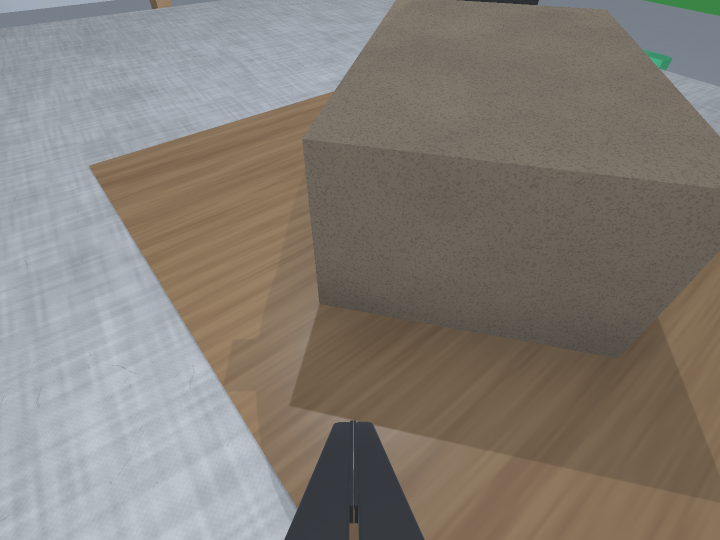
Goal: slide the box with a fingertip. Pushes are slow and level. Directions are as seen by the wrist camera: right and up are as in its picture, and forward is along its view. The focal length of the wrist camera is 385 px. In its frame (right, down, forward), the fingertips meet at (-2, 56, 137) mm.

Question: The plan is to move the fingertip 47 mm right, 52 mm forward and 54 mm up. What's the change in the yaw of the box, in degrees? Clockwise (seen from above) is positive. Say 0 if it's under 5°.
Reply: 0

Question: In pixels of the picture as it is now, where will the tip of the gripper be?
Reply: (451, 274)

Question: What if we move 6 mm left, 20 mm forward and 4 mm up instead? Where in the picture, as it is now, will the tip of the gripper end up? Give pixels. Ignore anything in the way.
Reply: (338, 396)

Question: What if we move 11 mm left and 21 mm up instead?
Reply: (322, 369)

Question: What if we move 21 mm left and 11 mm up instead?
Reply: (292, 395)

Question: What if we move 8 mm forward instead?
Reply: (353, 418)
